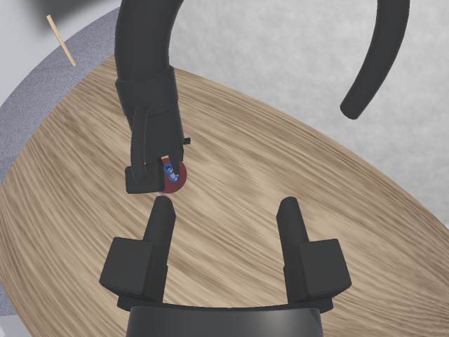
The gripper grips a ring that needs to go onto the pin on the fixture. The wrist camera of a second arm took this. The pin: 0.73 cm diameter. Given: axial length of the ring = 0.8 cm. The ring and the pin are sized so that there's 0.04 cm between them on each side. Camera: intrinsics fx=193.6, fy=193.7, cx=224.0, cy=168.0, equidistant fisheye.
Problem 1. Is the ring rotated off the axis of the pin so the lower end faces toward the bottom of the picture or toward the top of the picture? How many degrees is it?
Hard to tell from this view: probably between 37 degrees up and 12 degrees down. I'd look again from closer, or from another side.
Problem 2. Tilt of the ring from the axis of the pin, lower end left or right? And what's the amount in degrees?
Can't tell exactly from this view: probably between 30 degrees left and 19 degrees right. A closer look or another angle would help.
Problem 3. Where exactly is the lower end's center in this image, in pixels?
(169, 170)
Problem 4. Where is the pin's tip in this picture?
(169, 170)
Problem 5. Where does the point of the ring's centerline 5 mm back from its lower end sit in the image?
(168, 168)
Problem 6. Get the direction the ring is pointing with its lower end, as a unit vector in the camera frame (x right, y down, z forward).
[-0.01, 0.42, 0.91]
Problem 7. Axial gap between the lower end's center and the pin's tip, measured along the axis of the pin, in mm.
Can't tell exactly from this far: roughly 0 to 16 mm. A closer look would help.
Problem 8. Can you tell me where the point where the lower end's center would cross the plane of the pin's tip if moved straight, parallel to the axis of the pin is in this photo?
(169, 170)
